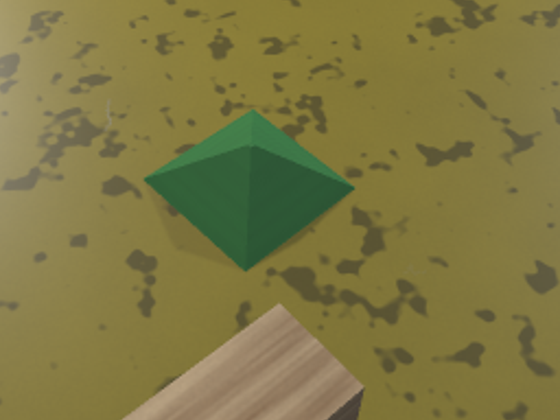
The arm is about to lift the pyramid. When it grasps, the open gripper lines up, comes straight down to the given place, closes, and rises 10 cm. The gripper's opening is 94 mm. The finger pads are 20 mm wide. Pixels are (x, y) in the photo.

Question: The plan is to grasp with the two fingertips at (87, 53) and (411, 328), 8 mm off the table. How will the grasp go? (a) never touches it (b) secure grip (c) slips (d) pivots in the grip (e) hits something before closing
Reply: c
